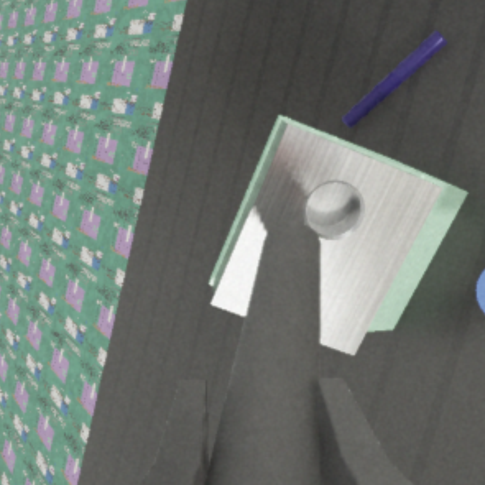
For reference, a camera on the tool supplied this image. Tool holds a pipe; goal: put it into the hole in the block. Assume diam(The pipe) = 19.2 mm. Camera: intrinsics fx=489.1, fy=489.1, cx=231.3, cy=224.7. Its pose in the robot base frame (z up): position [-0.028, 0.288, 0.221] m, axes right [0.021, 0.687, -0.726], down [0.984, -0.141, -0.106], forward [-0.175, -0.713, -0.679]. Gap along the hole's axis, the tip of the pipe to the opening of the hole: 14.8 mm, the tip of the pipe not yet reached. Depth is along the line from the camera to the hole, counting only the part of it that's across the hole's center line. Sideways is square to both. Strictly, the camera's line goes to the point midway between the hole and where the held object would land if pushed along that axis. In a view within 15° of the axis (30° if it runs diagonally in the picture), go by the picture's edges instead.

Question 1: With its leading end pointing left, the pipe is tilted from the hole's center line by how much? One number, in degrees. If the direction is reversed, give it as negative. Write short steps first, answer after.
Leading end at (291, 247)
50 mm back along its center line: (279, 347)
If it were straight, that would be at (319, 319)
The difference has a component of 49.8 px left
At about 4.27 px/mm, that's 49.8 / 4.27 = 11.7 mm
Its back end leans asin(11.7 / 50) = 14° that way, so its leading end points right
Final answer: -14
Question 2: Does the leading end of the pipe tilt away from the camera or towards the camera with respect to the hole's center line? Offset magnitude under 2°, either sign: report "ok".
Towards
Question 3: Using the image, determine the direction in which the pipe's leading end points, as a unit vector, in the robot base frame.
[-0.57, -0.46, -0.68]
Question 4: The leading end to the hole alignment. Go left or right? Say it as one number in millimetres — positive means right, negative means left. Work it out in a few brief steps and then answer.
Leading end at (291, 247), hole at (334, 210)
Gap along the axis ≈ 14.8 mm
Pushed straight in, it lands at (286, 234)
Its miss has a component of 52.8 px left
Scale that way ≈ 2.86 px/mm
Offset = 52.8 / 2.86 = 18.5 mm
Final answer: +18.5
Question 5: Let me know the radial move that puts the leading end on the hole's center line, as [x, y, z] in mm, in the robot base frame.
[-7.4, 14.1, -9.5]
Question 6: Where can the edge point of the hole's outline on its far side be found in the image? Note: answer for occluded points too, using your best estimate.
(346, 233)
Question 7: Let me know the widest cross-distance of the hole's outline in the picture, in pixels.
56 px
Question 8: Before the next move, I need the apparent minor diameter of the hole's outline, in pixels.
52 px
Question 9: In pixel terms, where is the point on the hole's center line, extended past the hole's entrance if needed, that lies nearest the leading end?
(343, 222)
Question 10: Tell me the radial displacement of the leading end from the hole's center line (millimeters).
18.5 mm
